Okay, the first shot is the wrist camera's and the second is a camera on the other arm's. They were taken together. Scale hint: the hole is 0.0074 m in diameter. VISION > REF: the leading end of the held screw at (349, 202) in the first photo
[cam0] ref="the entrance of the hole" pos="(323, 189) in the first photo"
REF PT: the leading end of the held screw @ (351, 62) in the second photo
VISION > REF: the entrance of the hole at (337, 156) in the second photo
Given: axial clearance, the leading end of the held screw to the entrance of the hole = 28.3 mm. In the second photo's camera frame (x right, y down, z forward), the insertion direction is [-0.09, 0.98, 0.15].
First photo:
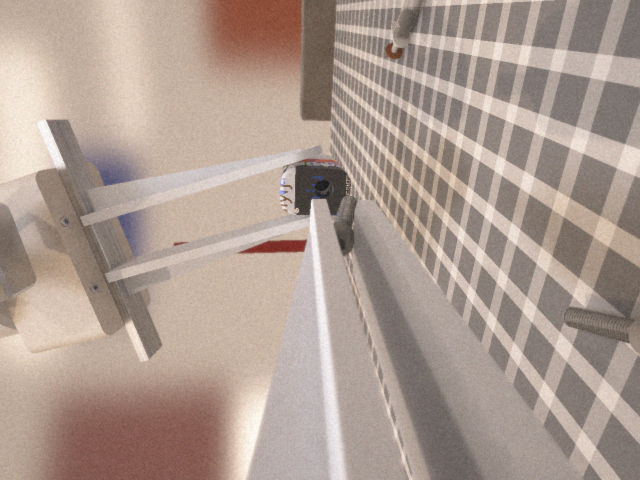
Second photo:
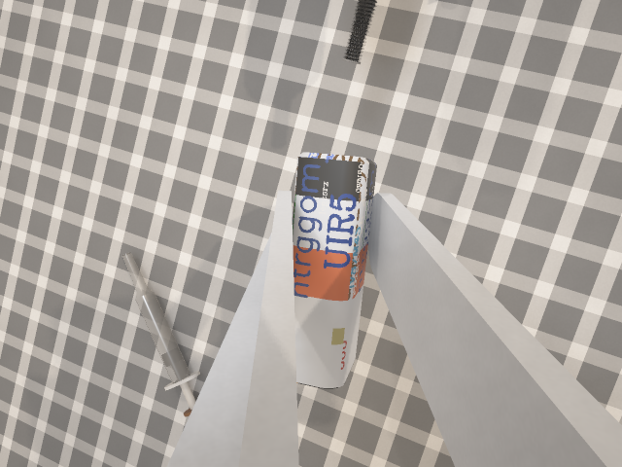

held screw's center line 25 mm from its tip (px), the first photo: (339, 236)
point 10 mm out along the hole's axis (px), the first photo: (325, 193)
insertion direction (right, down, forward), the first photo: [-0.05, -0.28, 0.96]
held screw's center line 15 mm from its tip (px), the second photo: (365, 7)
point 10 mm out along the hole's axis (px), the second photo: (340, 121)
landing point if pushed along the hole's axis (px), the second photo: (341, 157)
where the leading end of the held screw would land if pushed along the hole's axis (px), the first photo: (341, 189)

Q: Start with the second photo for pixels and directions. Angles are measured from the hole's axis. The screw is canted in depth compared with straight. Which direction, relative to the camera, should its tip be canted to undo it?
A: Toward the camera

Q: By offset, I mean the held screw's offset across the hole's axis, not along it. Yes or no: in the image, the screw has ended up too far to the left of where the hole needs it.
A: No

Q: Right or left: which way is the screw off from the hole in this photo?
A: It's off to the right.

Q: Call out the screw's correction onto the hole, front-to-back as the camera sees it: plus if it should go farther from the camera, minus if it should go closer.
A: -7.1 mm

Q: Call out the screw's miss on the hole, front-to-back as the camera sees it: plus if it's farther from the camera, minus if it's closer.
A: +7.1 mm

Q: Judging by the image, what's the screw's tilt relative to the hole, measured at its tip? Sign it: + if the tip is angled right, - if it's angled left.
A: -9.8°

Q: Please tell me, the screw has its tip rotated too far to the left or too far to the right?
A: Too far to the left.
